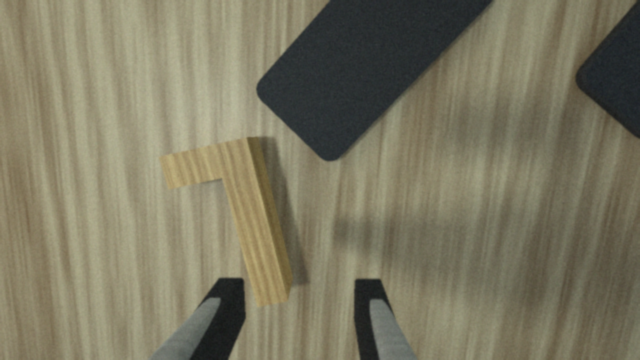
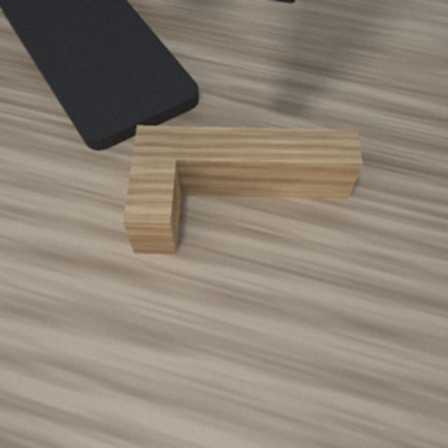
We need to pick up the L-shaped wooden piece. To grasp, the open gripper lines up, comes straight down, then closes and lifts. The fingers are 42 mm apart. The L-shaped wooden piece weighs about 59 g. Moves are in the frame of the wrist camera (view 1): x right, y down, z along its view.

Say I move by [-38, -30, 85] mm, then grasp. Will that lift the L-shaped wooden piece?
Yes.

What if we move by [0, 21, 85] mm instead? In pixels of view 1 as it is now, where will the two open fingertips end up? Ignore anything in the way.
[277, 279] and [339, 279]

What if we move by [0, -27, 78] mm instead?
[275, 208] and [339, 208]

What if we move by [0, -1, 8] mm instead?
[250, 287] and [351, 288]

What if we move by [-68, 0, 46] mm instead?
[142, 264] and [219, 265]
